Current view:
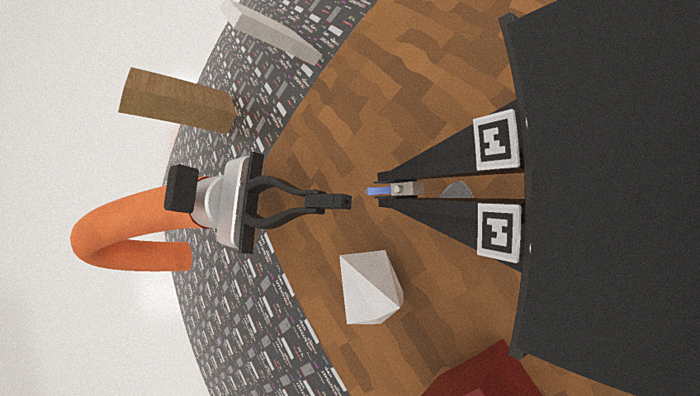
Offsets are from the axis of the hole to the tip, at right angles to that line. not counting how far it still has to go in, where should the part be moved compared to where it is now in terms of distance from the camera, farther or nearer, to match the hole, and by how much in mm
nearer, 5 mm
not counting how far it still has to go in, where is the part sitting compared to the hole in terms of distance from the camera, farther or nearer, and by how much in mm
farther, 5 mm
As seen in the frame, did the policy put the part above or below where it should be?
Above
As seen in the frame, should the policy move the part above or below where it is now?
Below
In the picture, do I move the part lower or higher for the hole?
Move it lower in the picture.
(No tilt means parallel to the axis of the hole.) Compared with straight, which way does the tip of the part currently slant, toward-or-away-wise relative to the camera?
Away from the camera
